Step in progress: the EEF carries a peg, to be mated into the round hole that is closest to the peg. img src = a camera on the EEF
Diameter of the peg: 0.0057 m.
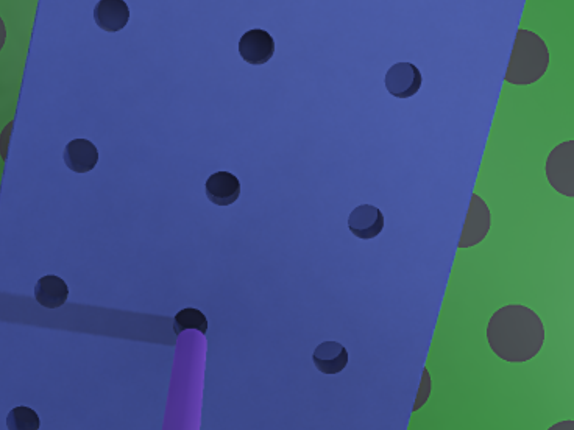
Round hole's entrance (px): (190, 324)
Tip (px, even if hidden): (191, 341)
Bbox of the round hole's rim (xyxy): [172, 307, 207, 340]
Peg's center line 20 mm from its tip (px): (185, 392)
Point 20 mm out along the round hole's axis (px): (188, 372)
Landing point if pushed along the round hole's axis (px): (192, 334)
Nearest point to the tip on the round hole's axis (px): (189, 331)
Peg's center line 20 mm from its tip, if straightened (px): (190, 392)
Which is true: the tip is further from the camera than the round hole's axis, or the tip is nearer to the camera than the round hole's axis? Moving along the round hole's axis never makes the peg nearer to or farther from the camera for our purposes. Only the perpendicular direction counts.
Further
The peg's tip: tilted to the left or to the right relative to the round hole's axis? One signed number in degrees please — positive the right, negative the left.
2.2
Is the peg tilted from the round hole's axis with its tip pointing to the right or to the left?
Right
